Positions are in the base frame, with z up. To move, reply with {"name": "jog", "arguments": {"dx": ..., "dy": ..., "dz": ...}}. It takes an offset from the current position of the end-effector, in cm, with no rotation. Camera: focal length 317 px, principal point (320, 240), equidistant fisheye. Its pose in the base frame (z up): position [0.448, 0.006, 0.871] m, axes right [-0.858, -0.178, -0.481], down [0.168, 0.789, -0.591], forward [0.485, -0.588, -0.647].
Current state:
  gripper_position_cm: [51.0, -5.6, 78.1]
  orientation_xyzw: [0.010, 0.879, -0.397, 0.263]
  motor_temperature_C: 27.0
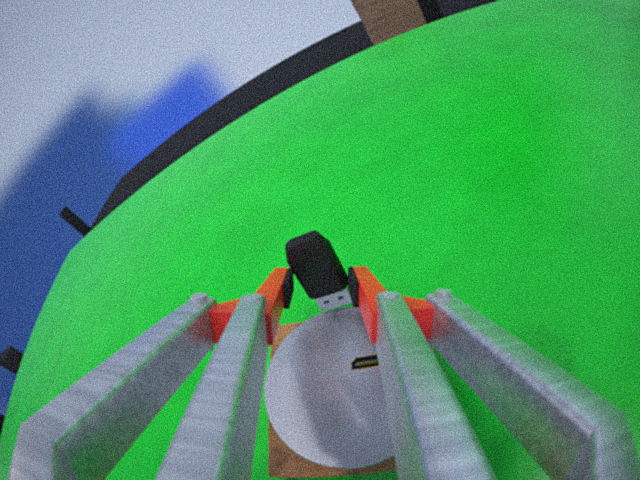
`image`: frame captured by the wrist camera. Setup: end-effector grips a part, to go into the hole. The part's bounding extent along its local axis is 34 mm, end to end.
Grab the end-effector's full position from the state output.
[51.0, -5.6, 78.1]
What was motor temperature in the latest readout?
27.0 C
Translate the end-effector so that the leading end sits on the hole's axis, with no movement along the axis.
{"name": "jog", "arguments": {"dx": -1.5, "dy": 2.3, "dz": -0.2}}
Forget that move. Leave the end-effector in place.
{"name": "jog", "arguments": {"dx": 0.0, "dy": 0.0, "dz": 0.0}}
